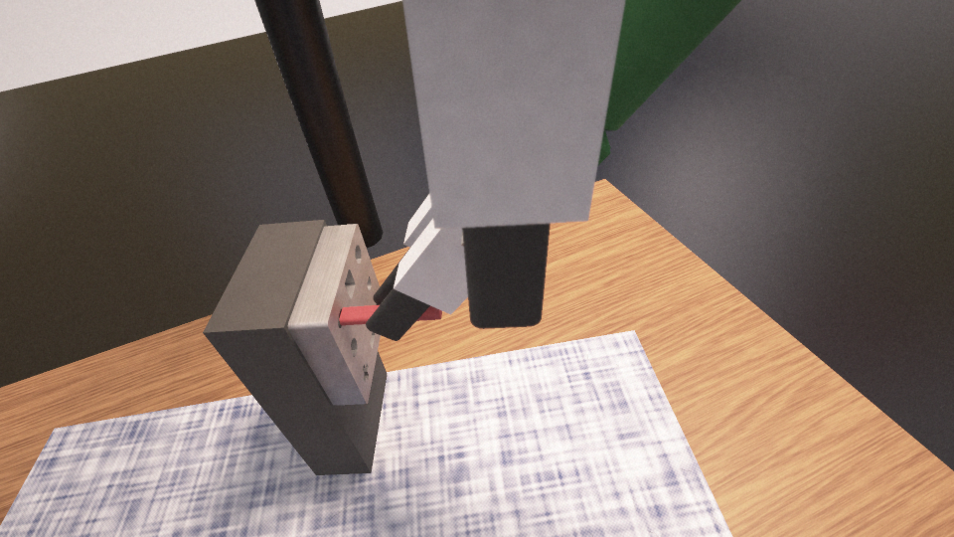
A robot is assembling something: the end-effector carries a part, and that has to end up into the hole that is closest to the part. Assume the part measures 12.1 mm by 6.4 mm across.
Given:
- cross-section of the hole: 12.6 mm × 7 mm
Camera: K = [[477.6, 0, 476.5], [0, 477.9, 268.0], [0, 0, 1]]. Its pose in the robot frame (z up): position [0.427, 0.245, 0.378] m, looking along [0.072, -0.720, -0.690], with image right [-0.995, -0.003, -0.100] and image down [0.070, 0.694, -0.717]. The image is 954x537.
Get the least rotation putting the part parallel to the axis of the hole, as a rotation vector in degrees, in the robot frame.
[0, -2, 2]
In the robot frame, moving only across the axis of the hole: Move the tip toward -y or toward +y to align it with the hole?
+y
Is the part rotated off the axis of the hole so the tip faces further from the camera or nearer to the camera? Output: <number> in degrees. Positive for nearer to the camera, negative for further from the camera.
-3
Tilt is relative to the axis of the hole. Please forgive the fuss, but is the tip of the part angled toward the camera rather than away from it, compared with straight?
No
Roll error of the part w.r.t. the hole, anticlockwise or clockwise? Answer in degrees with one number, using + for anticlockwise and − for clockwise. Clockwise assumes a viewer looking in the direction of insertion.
0
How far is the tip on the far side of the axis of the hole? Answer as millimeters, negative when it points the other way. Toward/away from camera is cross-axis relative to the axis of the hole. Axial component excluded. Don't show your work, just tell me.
+1
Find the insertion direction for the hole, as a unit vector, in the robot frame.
[1.00, 0.00, 0.00]
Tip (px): (342, 316)
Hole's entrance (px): (340, 318)
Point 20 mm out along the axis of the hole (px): (374, 316)
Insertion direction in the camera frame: [-0.99, 0.07, 0.07]
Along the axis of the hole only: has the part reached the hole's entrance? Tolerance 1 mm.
Yes
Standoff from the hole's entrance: 0 mm
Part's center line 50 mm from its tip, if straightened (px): (425, 311)
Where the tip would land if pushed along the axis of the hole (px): (341, 316)
